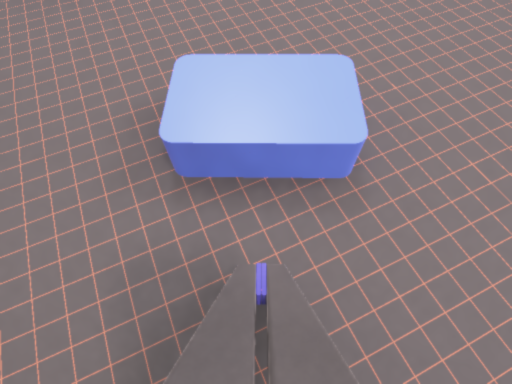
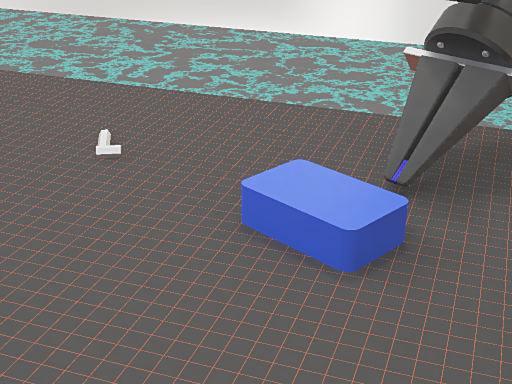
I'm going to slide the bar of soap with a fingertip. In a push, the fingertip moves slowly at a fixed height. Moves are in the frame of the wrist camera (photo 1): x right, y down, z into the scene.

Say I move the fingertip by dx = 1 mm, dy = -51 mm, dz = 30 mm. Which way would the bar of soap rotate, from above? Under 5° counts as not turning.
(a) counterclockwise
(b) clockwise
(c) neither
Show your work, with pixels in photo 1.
The push goes from (261, 268) to (261, 146).
In photo 1, it goes mostly up.
The center of mass is at (262, 114). Projected to the push's height, it's at (262, 121).
The push's line passes through the center of mass.
Pushing up, through the center of mass, slides it with almost no turn.
Answer: c

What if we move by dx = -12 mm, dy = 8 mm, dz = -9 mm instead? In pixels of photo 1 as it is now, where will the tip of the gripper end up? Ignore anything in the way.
(226, 295)

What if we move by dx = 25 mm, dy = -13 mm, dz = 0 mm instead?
(325, 234)

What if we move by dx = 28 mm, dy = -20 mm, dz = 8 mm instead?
(328, 214)

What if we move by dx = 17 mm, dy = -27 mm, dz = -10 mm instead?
(310, 198)

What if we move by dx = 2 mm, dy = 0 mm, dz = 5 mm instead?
(265, 264)
